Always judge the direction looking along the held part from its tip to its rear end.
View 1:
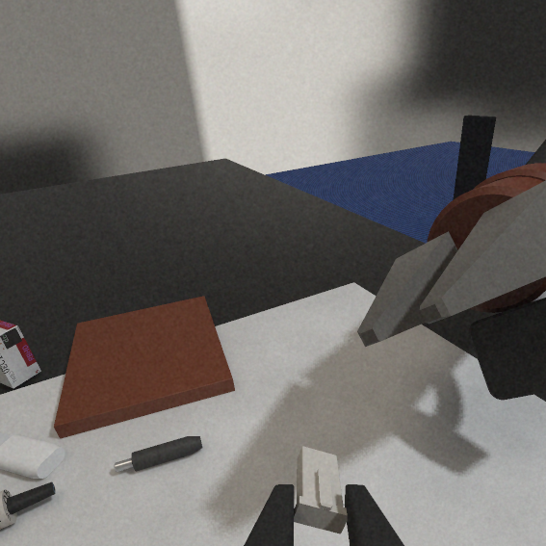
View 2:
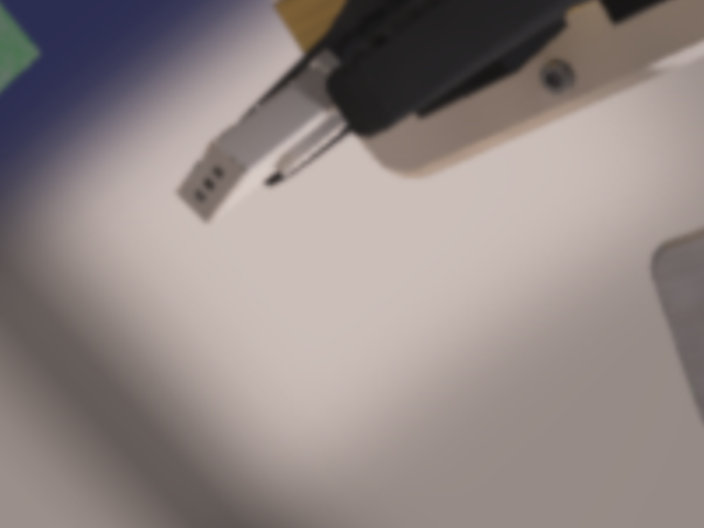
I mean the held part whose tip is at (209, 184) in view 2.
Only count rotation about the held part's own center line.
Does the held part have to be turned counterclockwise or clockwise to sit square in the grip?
Clockwise
